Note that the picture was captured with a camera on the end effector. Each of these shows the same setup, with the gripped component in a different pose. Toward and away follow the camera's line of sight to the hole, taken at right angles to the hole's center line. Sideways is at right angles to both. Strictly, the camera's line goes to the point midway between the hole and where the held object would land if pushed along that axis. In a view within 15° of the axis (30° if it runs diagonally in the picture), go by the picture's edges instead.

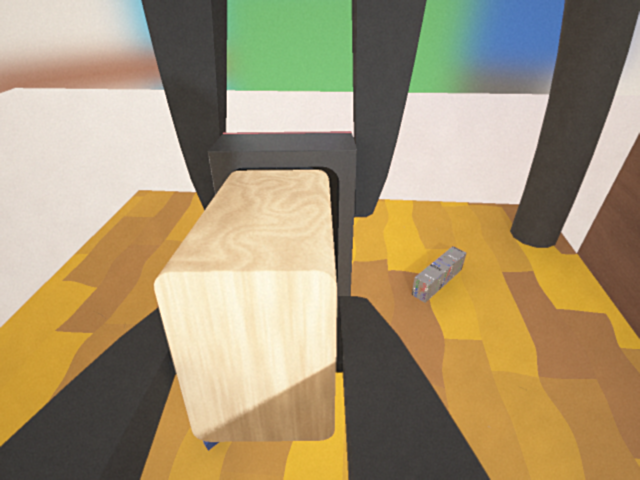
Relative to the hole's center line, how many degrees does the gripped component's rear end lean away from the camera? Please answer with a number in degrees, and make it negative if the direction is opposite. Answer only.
-3

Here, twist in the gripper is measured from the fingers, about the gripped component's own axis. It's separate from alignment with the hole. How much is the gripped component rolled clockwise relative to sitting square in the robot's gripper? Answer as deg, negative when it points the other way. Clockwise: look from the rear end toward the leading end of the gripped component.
0

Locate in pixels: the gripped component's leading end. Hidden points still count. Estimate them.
(282, 235)

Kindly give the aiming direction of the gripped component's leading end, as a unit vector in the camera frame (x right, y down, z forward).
[0.00, -0.46, 0.89]

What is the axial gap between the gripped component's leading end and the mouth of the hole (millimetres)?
4.3 mm

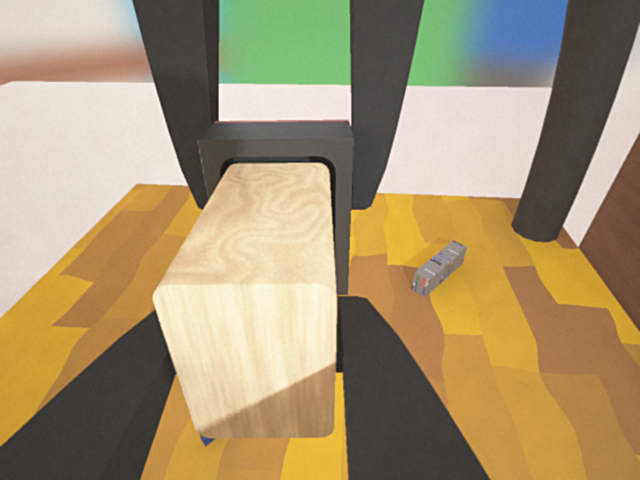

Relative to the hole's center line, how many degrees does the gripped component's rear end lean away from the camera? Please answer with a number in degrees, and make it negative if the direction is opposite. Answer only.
0

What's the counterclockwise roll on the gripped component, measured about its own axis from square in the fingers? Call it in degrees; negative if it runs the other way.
0

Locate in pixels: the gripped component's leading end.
(281, 228)

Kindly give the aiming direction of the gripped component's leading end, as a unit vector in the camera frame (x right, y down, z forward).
[0.00, -0.53, 0.85]

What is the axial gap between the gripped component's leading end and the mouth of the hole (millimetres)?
0.1 mm

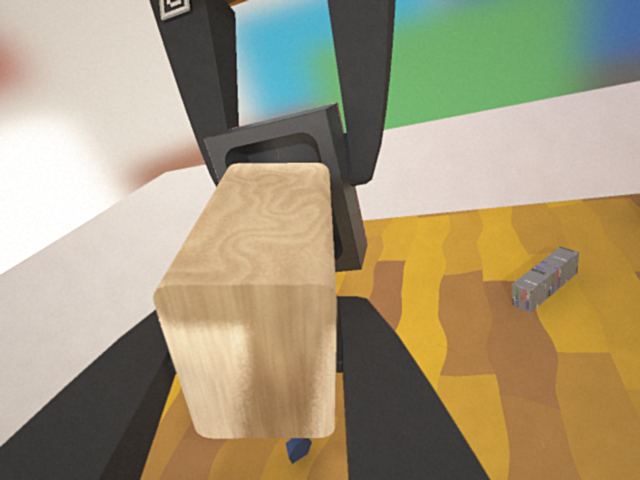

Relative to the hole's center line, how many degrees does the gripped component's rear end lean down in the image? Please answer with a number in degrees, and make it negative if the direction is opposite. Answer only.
6

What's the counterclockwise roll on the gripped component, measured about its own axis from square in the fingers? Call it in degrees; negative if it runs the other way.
0

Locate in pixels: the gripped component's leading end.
(281, 228)

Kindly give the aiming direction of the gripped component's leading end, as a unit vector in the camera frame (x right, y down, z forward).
[0.00, -0.53, 0.85]

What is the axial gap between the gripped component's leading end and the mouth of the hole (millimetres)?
17.8 mm

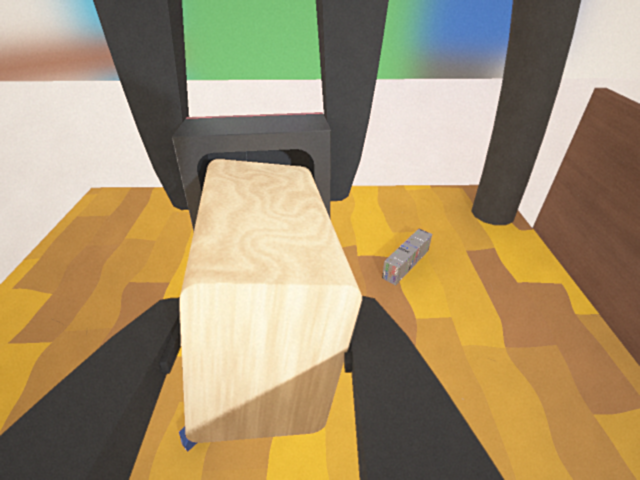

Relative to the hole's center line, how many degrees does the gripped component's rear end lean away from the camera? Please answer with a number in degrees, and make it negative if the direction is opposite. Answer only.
-1

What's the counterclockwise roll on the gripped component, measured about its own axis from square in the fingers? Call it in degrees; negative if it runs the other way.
-10

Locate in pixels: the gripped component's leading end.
(256, 228)

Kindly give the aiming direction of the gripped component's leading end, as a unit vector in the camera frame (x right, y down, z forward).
[-0.18, -0.53, 0.83]

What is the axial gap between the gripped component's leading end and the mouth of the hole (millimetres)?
1.7 mm

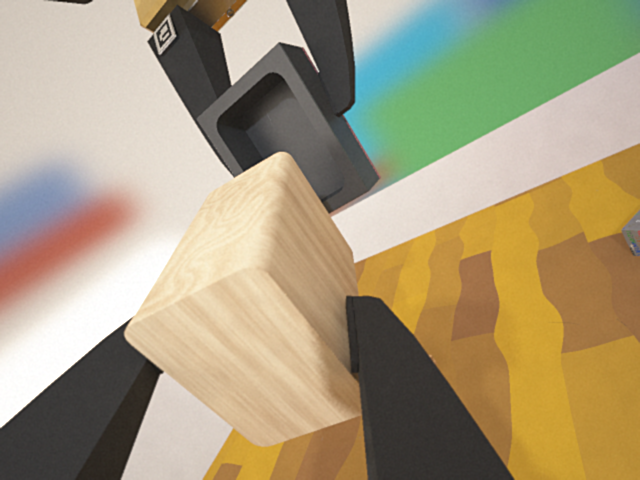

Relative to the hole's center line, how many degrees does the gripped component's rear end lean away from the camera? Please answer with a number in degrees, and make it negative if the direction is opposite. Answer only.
-12

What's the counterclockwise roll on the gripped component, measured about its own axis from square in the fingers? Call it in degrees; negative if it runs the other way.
30

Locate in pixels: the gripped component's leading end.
(283, 228)

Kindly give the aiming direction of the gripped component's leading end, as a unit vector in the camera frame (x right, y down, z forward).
[0.00, -0.53, 0.85]

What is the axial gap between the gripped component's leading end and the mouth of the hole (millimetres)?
29.6 mm

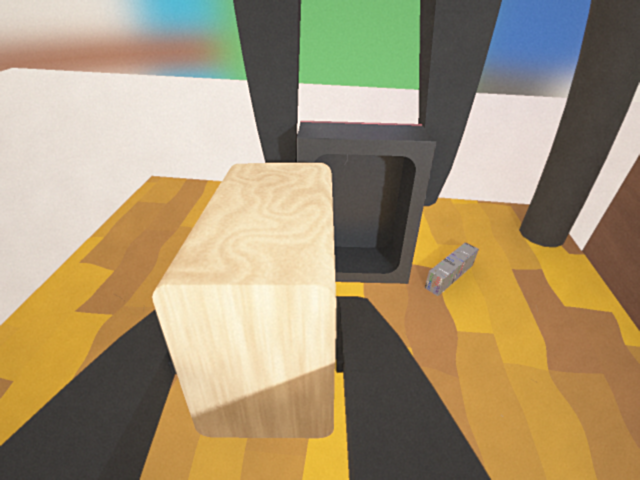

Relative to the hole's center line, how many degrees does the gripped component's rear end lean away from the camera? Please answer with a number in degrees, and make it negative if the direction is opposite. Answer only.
0

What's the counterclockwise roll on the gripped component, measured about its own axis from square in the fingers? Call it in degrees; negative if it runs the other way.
0

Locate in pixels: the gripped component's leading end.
(283, 228)

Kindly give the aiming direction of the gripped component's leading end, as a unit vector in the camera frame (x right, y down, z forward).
[0.01, -0.53, 0.85]

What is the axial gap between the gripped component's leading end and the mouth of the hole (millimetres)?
16.0 mm
